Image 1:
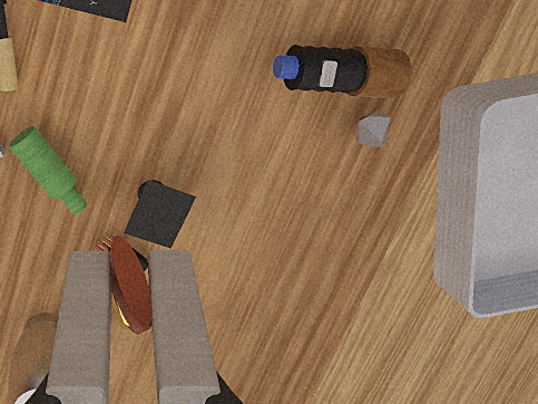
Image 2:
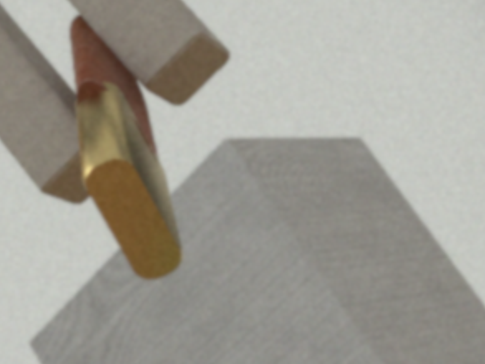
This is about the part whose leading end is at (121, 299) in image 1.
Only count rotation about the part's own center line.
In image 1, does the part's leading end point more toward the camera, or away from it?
Away
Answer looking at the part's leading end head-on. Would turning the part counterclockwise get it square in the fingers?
Yes
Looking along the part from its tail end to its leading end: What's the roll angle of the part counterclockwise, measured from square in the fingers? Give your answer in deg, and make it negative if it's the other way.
18
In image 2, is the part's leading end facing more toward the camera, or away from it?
Toward
